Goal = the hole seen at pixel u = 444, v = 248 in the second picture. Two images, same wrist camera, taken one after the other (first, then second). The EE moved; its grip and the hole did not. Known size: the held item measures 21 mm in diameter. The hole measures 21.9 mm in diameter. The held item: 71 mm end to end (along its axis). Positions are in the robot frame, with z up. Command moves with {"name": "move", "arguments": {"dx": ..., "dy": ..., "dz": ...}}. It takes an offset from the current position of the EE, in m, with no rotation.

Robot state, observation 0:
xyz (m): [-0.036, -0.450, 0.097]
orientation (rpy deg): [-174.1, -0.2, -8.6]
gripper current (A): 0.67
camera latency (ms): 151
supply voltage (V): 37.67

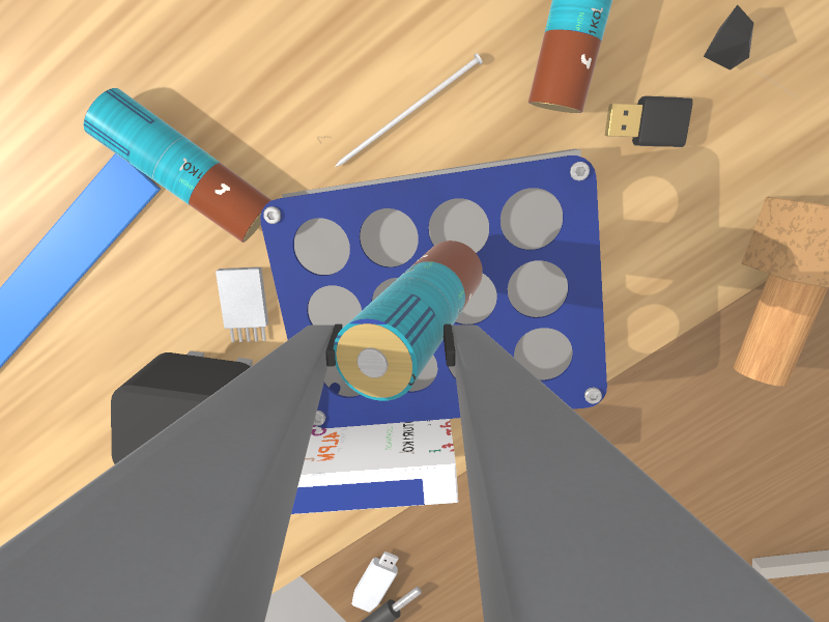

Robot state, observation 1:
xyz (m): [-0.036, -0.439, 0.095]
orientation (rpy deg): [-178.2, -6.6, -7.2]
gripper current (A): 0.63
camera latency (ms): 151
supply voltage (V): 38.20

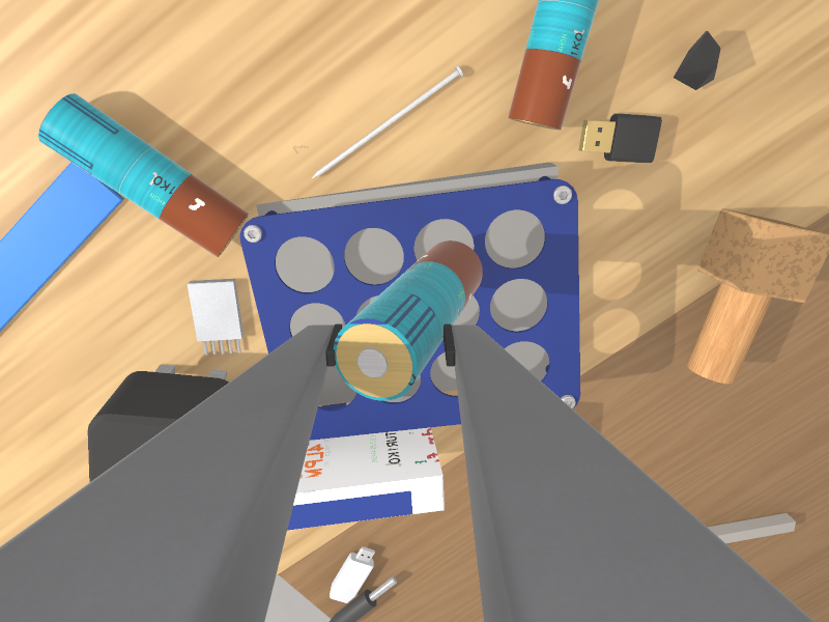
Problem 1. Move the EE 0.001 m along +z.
{"name": "move", "arguments": {"dx": 0.000, "dy": 0.000, "dz": 0.001}}
